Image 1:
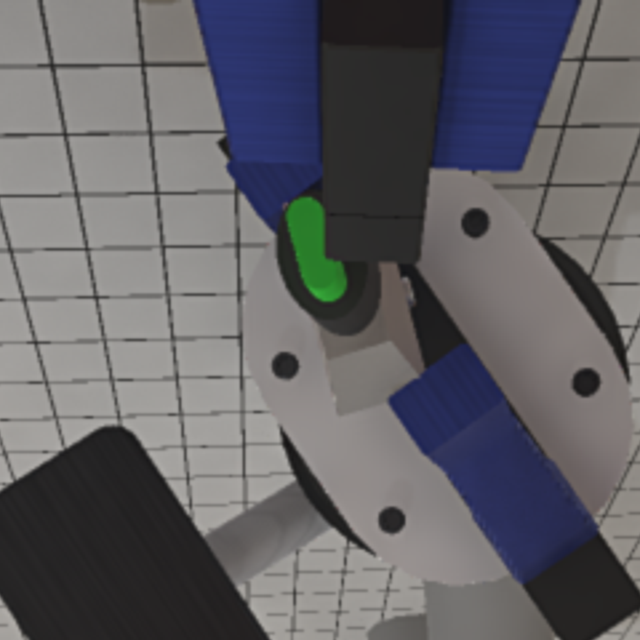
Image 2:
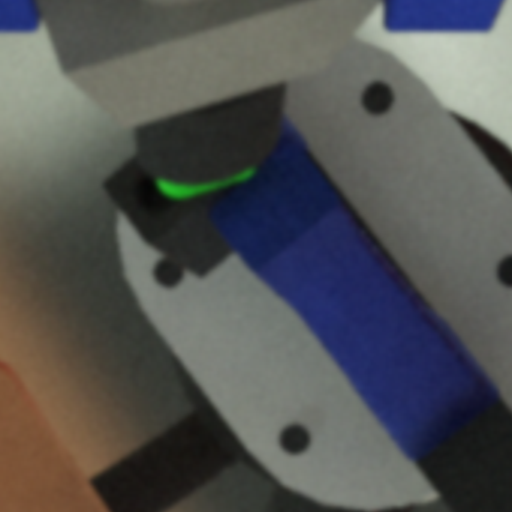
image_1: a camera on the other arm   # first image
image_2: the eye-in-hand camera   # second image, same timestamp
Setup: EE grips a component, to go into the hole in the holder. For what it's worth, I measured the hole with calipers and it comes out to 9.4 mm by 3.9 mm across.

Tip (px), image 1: (311, 243)
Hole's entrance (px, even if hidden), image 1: (375, 191)
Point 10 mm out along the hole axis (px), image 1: (372, 259)
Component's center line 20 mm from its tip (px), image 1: (345, 284)
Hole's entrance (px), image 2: (177, 170)
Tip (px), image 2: (208, 171)
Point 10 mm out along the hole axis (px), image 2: (151, 146)
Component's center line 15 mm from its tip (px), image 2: (209, 65)
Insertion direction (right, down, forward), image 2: [0.26, -0.08, 0.96]
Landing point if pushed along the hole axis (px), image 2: (234, 197)
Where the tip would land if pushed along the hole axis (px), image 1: (309, 161)

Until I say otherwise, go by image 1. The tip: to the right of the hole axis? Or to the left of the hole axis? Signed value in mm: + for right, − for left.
-5.6

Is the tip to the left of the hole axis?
Yes

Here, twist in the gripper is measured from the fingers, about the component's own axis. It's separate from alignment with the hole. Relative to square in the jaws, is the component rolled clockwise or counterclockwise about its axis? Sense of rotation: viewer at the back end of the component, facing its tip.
Counterclockwise

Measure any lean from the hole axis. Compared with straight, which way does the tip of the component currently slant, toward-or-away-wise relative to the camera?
Toward the camera

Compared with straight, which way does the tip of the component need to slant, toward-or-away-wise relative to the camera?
Away from the camera

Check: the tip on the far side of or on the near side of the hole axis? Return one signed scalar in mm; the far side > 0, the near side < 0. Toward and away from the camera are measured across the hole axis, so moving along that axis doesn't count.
2.9

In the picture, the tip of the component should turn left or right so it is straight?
right

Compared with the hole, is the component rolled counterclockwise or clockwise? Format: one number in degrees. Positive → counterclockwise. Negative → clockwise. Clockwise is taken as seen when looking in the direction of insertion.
-16.5

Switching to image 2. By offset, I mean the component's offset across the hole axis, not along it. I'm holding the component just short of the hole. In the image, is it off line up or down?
down

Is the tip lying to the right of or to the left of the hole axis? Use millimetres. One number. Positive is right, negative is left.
5.6

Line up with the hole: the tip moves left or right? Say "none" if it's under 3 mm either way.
Left
